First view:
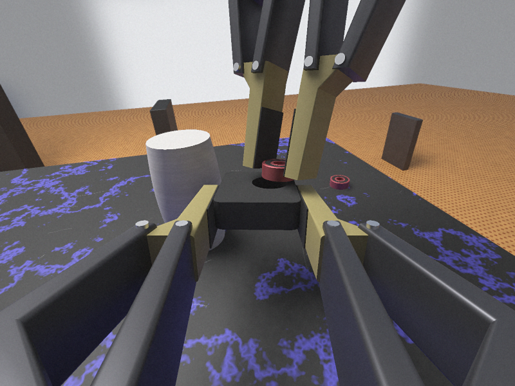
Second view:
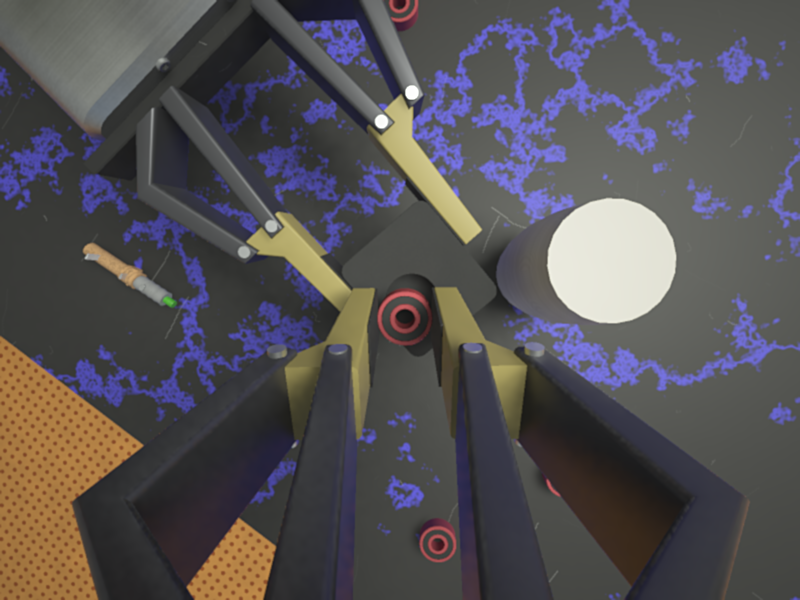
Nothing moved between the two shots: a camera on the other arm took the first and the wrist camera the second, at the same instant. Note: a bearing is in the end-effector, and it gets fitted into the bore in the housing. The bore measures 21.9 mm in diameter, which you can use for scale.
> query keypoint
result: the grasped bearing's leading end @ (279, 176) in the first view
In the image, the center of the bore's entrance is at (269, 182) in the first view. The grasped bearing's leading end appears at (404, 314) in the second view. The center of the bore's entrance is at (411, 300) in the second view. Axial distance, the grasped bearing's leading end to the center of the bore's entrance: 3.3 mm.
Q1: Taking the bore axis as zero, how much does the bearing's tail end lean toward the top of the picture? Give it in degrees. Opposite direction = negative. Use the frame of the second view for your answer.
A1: -1
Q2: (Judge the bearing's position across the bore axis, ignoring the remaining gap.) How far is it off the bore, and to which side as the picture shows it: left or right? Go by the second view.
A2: 3 mm to the left
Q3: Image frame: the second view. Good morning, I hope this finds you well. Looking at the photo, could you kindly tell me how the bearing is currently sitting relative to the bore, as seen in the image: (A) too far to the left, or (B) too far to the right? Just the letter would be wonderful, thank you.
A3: A
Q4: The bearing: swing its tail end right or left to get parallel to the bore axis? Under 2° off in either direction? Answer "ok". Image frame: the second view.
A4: ok
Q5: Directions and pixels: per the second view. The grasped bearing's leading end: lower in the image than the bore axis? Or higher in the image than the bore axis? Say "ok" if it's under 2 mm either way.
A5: lower
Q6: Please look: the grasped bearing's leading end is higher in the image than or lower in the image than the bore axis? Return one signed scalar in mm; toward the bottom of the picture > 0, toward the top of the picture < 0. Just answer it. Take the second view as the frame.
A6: 5
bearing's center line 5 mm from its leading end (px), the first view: (279, 168)
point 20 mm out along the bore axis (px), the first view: (270, 149)
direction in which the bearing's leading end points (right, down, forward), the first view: [-0.02, 0.93, 0.37]
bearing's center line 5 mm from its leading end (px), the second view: (404, 317)
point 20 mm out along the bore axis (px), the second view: (413, 308)
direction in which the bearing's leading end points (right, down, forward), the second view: [0.01, -0.18, 0.98]
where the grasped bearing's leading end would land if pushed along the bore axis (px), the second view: (404, 312)
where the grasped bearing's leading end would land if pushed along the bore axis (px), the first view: (278, 181)
